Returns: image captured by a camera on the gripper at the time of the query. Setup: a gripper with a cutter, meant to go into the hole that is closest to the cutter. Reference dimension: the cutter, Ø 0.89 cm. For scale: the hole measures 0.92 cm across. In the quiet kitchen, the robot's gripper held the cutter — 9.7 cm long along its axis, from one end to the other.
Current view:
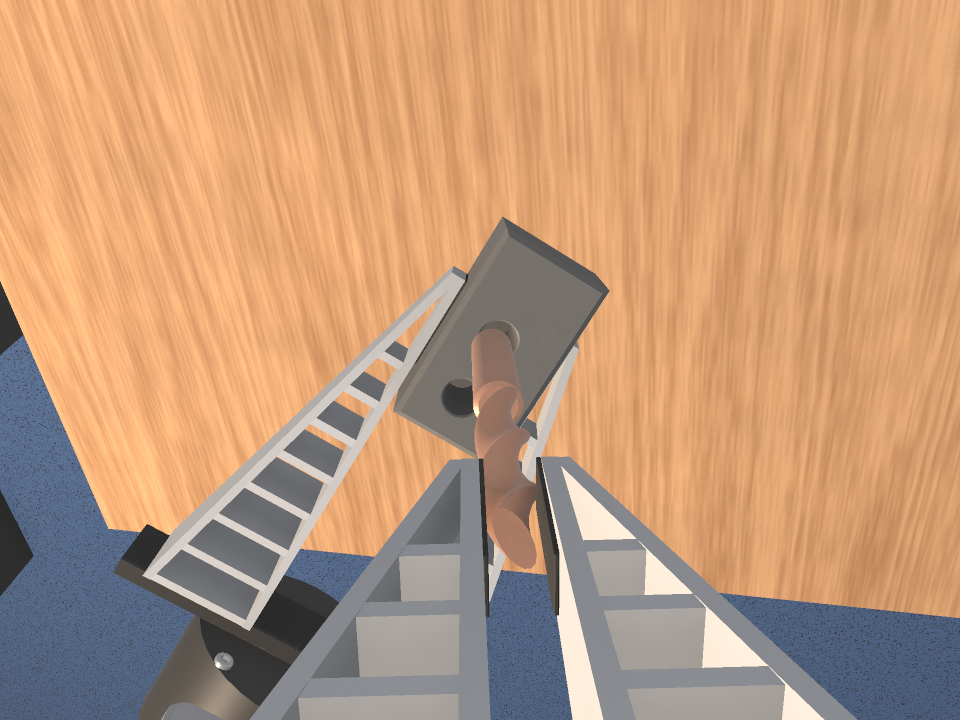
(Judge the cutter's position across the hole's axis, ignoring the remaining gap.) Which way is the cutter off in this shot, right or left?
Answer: It's off to the left.

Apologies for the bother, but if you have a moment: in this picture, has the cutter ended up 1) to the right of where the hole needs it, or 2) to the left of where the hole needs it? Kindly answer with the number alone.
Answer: 2

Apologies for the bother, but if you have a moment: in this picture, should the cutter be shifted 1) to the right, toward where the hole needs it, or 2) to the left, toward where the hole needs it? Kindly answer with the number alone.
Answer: 1

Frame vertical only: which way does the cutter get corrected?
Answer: Toward the bottom
